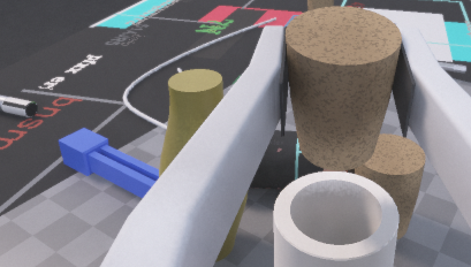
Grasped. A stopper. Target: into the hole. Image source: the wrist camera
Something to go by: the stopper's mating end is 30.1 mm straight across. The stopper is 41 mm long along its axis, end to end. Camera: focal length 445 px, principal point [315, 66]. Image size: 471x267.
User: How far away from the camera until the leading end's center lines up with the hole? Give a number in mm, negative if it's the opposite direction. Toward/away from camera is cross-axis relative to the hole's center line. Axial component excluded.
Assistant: -6.1
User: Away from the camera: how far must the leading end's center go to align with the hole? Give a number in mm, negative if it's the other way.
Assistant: -6.1
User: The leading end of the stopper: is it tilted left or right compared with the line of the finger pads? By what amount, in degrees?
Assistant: 0°
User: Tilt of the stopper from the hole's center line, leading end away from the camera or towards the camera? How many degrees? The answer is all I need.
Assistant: away, 10°
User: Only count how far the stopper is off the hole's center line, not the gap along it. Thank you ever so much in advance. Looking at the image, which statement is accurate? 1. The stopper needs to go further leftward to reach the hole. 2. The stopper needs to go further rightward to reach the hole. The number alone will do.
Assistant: 2
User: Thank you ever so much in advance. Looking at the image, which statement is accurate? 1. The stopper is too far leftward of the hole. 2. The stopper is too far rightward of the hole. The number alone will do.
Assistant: 1
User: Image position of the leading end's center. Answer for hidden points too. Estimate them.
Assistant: [337, 141]
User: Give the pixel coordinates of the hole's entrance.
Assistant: [336, 209]
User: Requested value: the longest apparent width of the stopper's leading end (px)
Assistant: 76 px
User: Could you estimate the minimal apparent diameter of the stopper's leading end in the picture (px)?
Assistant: 54 px
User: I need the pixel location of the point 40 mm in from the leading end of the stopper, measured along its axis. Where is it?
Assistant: [343, 36]
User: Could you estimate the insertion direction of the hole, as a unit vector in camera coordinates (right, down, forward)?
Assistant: [-0.03, 0.91, 0.41]
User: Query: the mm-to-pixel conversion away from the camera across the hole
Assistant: 2.1
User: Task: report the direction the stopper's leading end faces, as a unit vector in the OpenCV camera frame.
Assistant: [-0.01, 0.83, 0.56]
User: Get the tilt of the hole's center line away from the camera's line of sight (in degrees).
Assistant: 48°
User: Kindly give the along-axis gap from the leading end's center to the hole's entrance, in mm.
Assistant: 22.8 mm
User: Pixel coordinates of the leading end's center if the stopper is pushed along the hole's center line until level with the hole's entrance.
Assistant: [334, 196]
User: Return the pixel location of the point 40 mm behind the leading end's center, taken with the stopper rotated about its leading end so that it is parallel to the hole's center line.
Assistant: [343, 26]
